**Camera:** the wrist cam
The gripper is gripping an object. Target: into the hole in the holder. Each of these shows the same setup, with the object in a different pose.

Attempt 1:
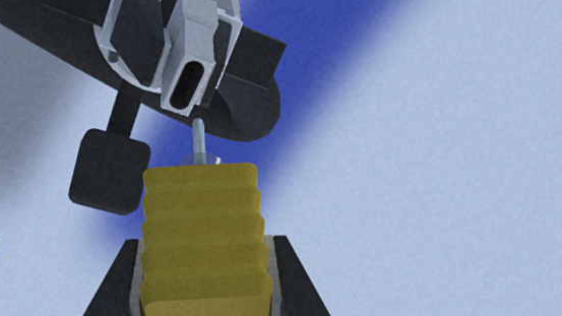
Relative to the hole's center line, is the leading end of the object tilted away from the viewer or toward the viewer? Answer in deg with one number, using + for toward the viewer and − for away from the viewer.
3
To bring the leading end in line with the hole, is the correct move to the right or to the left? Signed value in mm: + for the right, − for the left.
-3.3
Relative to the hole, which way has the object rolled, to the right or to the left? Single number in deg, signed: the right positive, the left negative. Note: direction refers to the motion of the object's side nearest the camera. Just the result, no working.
-25
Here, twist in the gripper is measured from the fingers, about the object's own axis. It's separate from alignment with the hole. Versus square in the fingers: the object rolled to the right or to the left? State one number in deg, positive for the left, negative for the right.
0
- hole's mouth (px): [186, 85]

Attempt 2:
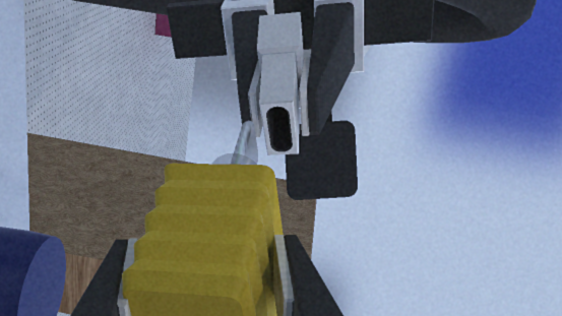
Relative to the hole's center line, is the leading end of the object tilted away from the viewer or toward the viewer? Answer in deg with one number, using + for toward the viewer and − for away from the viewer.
-6
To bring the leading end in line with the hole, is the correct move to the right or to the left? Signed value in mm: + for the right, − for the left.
7.8
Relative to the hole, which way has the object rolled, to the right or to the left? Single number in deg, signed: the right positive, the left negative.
-1
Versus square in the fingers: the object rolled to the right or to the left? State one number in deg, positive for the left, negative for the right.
8
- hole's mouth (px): [279, 130]

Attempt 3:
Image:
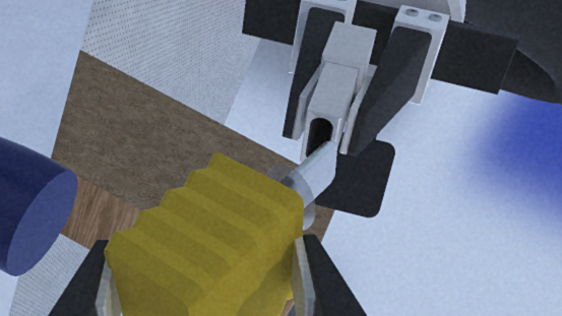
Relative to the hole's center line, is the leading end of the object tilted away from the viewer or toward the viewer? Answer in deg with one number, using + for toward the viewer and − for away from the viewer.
-2
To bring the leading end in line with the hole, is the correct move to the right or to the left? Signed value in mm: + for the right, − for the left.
-5.0
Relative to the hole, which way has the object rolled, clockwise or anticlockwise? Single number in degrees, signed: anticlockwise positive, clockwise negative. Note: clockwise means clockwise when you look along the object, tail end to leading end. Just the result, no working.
8
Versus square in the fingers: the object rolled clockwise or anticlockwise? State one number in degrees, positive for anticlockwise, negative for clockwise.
4
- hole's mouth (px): [318, 141]

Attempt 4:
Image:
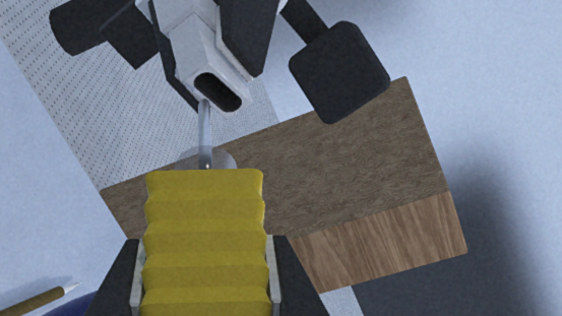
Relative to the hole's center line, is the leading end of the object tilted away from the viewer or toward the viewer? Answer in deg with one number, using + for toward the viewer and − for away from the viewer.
2
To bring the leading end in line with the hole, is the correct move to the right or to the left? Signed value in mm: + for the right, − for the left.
5.1
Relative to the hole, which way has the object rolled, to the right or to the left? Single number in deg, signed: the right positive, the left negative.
36
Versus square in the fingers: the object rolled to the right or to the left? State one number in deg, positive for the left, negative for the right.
0
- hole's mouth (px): [218, 93]

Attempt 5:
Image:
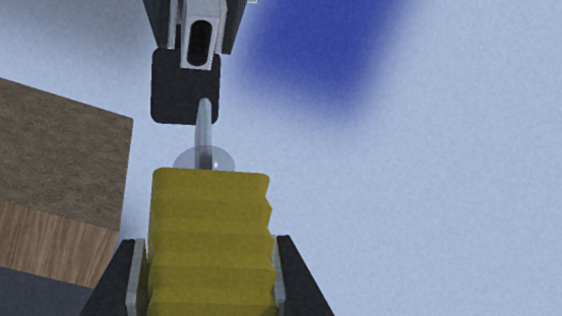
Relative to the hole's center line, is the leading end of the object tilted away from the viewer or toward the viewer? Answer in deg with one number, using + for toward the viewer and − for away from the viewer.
0
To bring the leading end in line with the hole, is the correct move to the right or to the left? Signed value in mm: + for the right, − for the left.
-0.8
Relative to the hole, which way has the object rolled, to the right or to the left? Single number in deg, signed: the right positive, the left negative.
0
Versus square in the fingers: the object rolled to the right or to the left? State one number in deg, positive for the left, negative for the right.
-9
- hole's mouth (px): [199, 44]
